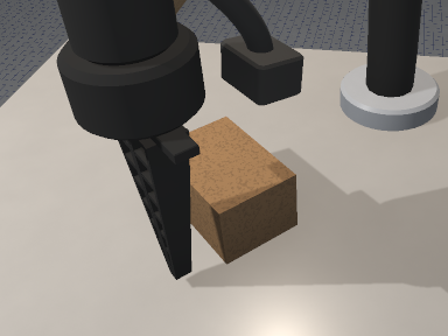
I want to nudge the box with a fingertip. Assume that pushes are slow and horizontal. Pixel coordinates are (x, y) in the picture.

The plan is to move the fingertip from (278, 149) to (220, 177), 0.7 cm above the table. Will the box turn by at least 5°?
Yes
